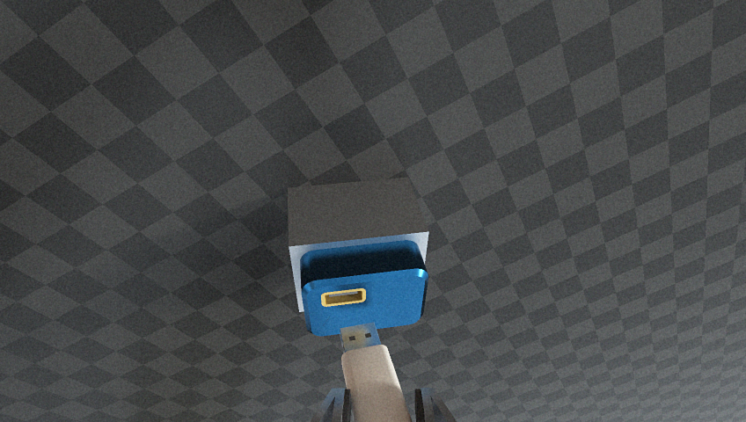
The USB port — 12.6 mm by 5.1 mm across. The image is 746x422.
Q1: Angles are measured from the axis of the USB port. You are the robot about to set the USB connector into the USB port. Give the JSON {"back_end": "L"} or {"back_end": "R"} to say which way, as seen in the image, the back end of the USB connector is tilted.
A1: {"back_end": "R"}
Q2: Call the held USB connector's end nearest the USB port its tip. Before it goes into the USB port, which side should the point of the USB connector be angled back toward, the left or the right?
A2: It should be angled back toward the right.
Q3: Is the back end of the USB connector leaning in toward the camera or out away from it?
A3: toward
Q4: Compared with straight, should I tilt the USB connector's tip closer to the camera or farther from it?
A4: Closer to the camera.
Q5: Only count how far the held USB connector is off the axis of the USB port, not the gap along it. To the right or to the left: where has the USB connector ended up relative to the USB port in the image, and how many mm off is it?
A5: To the right, 3 mm
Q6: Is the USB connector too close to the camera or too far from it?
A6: Too far
